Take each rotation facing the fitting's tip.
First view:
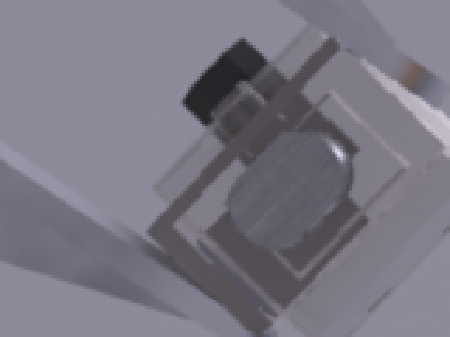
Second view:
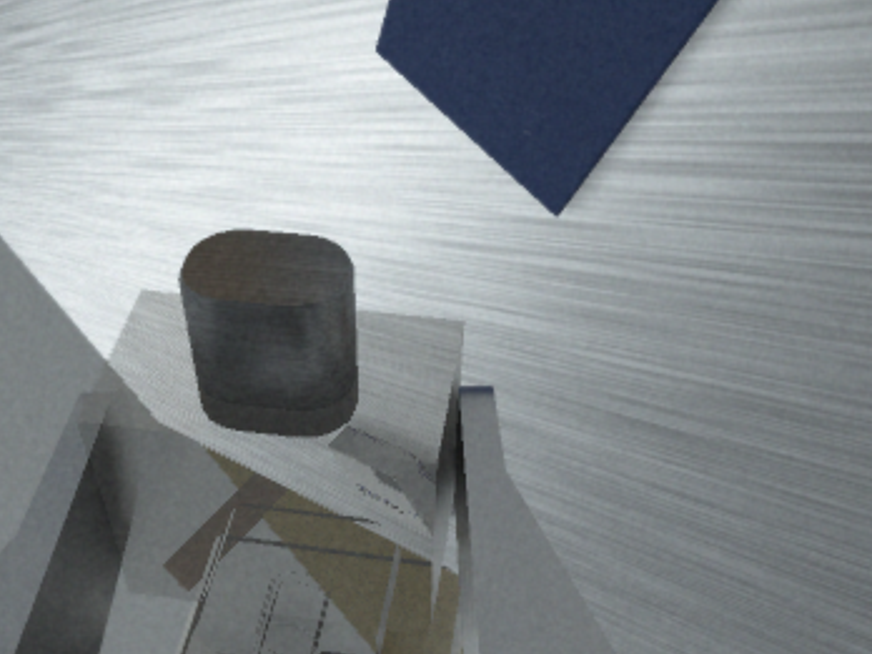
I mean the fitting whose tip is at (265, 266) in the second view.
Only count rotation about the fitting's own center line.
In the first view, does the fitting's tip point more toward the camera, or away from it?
Toward
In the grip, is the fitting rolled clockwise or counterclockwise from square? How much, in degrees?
Clockwise, 9 degrees
